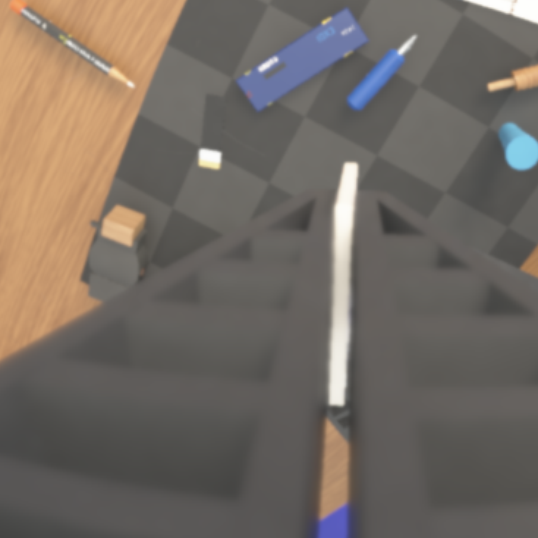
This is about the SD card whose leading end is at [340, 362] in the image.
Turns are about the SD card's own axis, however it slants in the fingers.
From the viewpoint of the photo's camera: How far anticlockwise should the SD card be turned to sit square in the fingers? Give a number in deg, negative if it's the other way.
2
